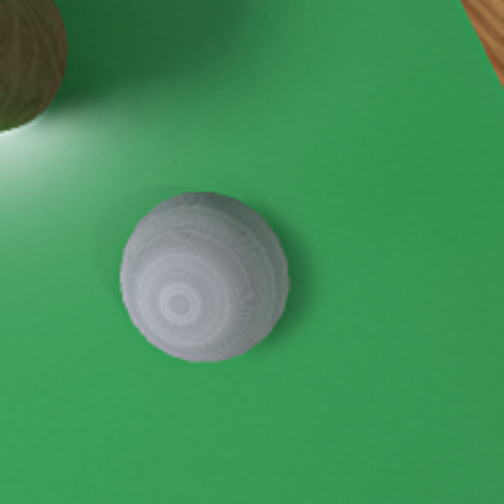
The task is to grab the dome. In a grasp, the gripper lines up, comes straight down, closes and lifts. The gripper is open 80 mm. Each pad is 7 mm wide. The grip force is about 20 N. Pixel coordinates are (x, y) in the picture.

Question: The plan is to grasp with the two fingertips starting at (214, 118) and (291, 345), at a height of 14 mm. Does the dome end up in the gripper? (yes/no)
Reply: no
